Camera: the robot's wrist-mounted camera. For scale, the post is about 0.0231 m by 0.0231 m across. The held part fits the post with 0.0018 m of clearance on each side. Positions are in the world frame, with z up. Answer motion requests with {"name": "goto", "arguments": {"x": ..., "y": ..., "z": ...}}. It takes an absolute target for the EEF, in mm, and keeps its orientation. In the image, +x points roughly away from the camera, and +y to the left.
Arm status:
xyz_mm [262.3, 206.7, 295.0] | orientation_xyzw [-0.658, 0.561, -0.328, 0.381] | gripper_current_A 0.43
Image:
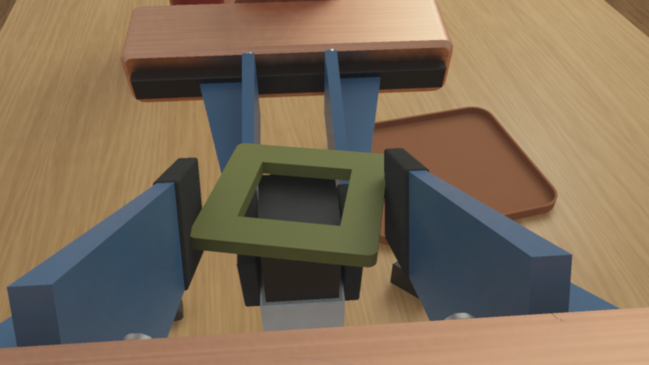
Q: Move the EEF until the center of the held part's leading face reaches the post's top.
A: {"name": "goto", "arguments": {"x": 268.0, "y": 207.6, "z": 290.8}}
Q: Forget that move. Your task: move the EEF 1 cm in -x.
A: {"name": "goto", "arguments": {"x": 252.3, "y": 206.7, "z": 295.0}}
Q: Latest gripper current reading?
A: 0.43 A
